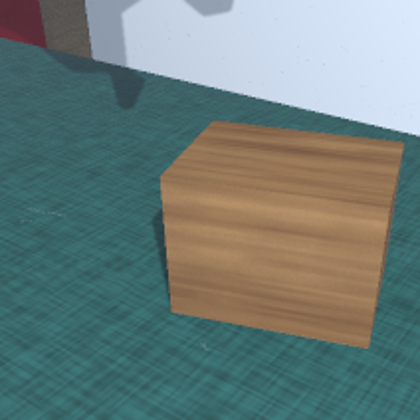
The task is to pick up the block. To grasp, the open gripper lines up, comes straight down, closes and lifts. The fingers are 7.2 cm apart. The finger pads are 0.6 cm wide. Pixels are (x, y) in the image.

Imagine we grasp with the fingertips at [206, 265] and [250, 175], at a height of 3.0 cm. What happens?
It's held firmly, and lifts cleanly.
